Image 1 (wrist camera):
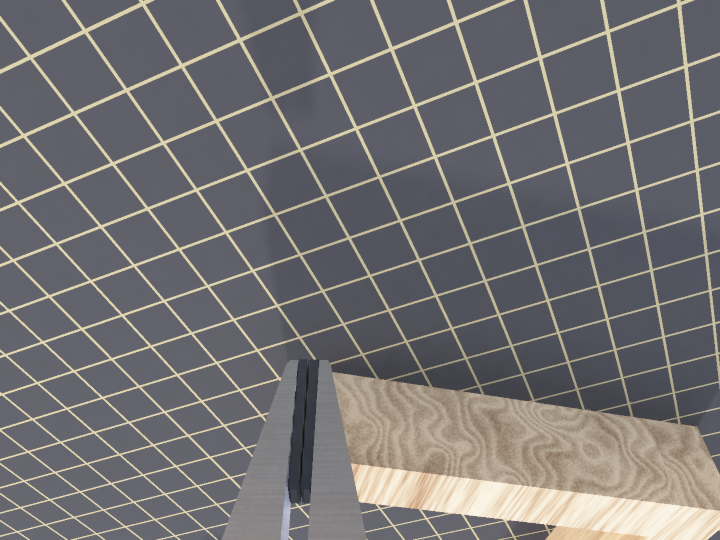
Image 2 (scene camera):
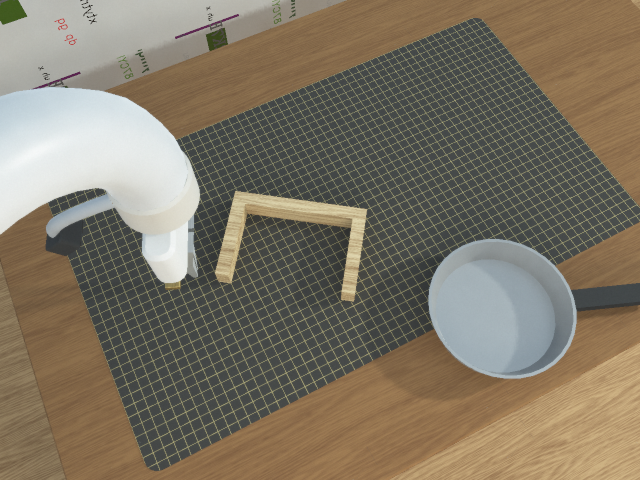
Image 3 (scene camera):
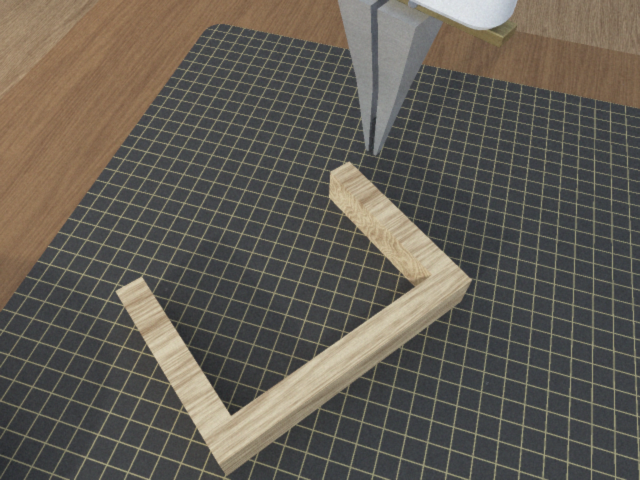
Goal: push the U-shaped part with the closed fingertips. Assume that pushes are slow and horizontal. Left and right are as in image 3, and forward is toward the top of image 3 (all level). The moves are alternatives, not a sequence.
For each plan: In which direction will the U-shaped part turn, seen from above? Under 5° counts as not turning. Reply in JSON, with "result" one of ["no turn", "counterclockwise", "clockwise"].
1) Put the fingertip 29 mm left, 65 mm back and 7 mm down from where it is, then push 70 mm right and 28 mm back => {"result": "clockwise"}
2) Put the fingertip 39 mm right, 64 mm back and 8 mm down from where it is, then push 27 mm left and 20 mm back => {"result": "no turn"}
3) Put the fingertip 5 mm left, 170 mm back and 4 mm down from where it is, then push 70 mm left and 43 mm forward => {"result": "clockwise"}
